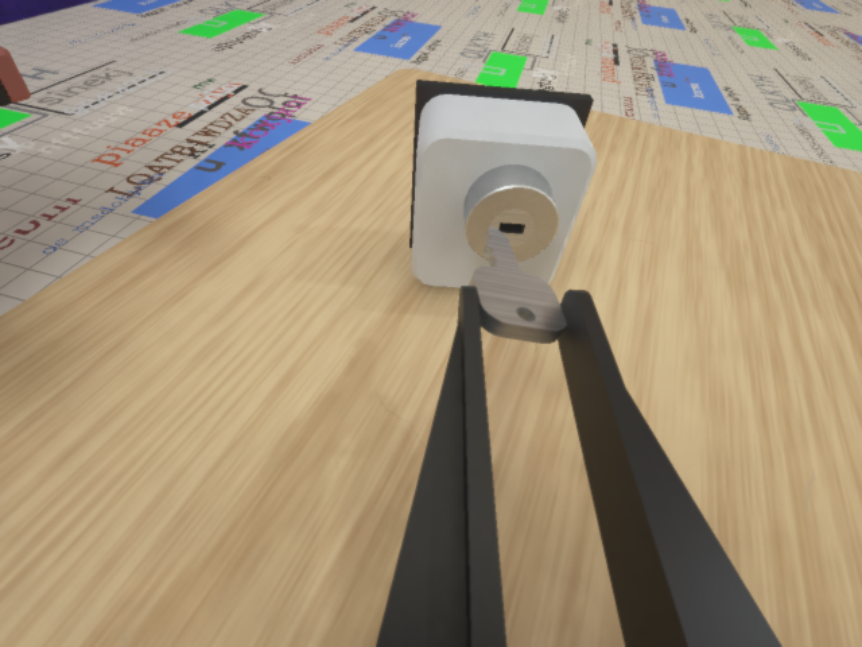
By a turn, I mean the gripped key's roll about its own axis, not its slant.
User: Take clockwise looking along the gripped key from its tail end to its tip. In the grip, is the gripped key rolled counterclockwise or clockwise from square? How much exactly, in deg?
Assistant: clockwise, 14°
